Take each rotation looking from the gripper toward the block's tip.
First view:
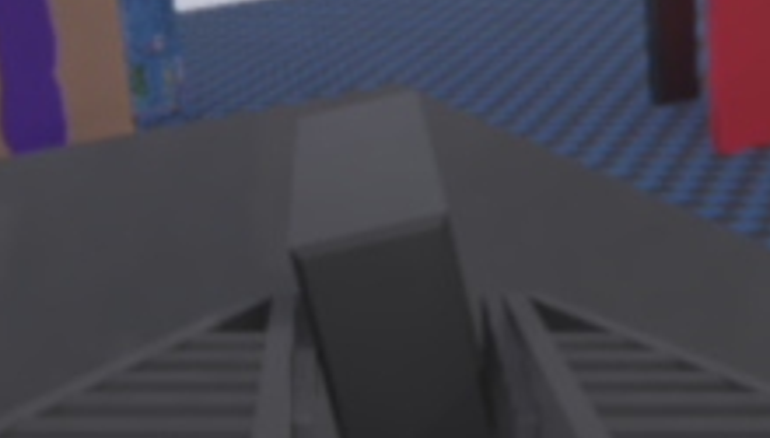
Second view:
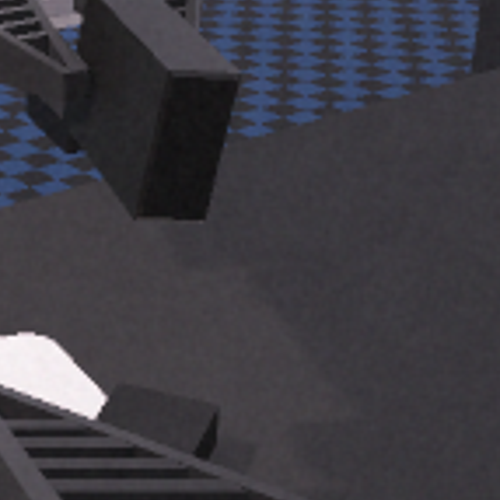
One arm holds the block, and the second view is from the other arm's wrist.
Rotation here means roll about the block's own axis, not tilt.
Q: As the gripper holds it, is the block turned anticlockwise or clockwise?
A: anticlockwise
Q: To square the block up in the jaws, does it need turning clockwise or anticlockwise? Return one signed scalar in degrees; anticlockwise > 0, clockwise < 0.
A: -14
